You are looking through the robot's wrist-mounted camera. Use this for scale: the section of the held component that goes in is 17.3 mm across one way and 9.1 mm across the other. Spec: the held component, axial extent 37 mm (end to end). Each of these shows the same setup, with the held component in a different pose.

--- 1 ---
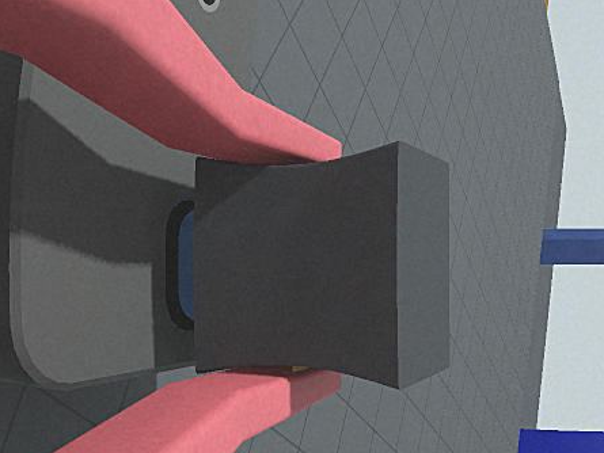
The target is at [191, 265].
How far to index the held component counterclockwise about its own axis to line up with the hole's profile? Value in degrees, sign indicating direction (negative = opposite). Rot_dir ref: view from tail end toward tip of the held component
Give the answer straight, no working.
0
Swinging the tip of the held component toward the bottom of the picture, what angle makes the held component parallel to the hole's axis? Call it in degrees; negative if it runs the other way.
0
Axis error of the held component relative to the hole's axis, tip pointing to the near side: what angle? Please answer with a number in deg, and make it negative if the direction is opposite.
0
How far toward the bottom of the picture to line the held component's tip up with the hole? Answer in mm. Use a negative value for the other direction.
0
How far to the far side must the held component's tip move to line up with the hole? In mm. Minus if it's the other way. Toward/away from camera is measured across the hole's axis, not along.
0
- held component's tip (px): [196, 265]

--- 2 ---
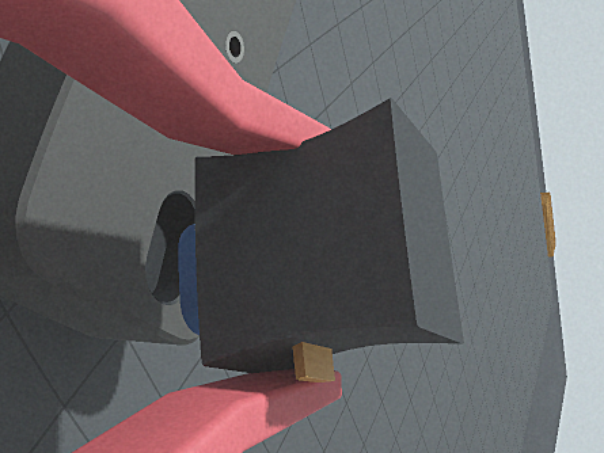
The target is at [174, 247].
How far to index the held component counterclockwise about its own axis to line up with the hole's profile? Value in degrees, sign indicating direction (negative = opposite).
-9
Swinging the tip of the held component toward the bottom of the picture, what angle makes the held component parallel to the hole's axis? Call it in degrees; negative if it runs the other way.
-12
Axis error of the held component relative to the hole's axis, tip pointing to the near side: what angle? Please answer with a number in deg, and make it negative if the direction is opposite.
+3
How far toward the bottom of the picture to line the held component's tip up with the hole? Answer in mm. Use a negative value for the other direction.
-5
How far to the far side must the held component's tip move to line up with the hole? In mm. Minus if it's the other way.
+12
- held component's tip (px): [196, 281]

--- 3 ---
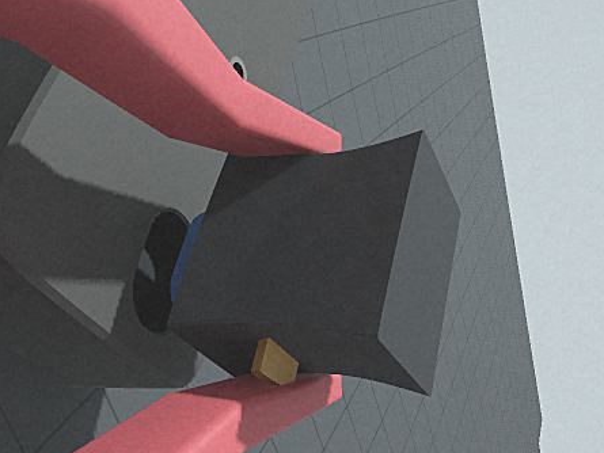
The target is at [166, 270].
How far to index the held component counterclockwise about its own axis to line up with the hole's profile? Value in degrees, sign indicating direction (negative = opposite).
-3
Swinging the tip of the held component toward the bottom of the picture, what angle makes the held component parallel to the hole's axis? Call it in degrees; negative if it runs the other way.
+4
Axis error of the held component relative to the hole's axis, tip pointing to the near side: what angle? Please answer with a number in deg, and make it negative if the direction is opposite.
-3
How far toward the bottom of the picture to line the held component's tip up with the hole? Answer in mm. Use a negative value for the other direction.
0
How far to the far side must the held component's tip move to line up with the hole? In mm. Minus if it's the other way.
-2
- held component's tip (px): [196, 264]

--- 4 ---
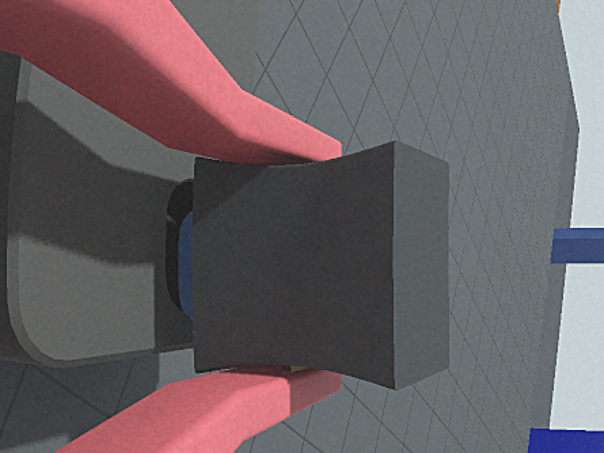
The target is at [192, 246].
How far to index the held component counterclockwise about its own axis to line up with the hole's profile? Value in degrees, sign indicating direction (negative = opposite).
0
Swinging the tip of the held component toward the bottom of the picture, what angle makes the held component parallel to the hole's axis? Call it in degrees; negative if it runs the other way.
0
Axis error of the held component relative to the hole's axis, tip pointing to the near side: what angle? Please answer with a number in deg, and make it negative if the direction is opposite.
0
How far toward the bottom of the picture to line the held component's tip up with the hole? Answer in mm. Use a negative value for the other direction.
-3
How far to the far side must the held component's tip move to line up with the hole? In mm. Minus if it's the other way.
0
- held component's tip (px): [196, 265]

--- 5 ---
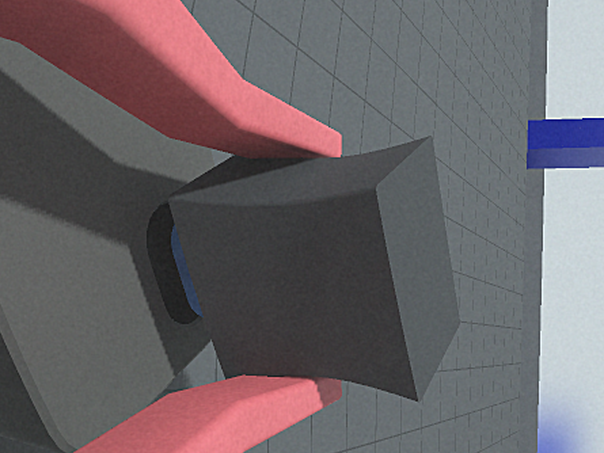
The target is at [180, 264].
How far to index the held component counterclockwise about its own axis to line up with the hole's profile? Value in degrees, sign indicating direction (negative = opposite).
0
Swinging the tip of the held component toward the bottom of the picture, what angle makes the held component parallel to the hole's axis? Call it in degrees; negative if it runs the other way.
0
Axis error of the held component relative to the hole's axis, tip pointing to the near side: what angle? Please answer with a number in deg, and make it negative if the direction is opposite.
0
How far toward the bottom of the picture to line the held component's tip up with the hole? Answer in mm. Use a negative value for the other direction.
0
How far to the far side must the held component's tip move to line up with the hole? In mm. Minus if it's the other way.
+1
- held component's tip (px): [196, 264]

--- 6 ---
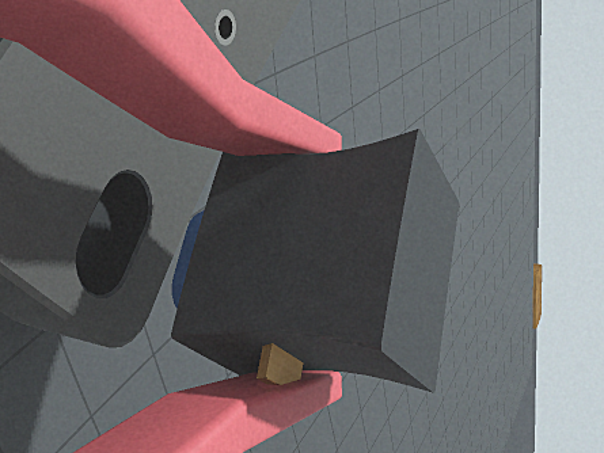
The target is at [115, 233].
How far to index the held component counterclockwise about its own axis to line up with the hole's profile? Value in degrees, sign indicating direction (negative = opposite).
-4
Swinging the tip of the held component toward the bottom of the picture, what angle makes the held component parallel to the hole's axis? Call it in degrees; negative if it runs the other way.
-6
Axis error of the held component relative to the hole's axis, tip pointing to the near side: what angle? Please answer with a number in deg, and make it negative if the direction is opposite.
-1
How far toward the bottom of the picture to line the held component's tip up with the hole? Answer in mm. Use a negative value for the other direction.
-3
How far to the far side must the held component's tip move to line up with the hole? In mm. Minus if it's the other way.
-7
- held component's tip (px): [196, 264]

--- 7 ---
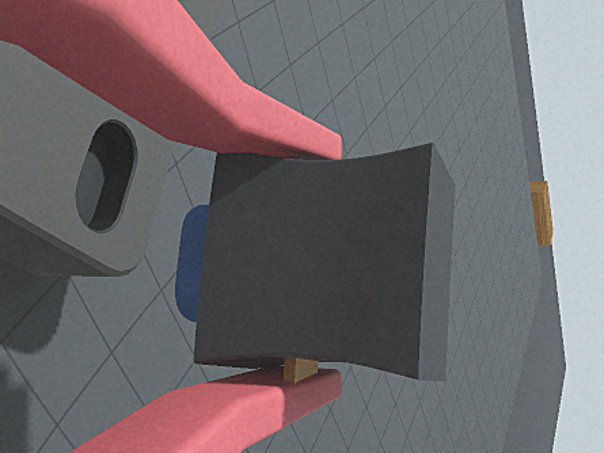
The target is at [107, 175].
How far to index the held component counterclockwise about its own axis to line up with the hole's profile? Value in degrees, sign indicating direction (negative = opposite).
-10
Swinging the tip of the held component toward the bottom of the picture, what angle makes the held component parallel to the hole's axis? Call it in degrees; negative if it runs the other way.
+2
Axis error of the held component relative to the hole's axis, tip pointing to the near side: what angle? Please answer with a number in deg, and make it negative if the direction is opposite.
+8
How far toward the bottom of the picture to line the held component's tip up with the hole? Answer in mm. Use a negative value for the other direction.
-15
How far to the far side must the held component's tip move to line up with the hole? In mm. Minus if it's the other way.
+7
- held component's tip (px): [192, 262]

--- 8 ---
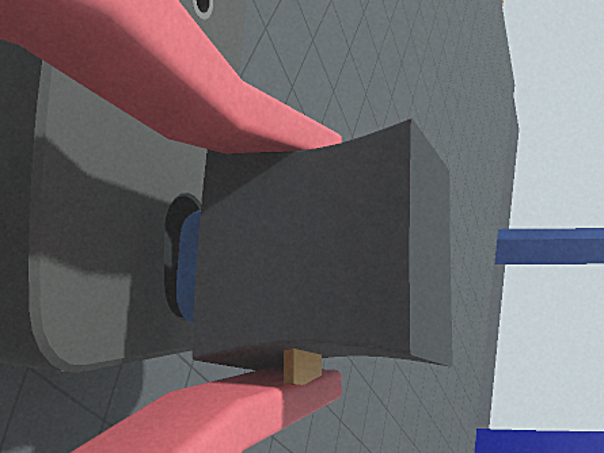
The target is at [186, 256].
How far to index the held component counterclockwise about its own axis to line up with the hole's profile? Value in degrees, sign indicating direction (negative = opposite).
+12
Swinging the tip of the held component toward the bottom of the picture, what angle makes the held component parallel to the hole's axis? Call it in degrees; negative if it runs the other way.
-4
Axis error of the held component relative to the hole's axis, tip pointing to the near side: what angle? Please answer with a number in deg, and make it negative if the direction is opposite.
0
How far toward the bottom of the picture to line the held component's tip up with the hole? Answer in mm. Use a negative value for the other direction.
-2
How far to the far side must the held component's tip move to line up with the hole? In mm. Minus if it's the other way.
+7
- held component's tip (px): [194, 268]
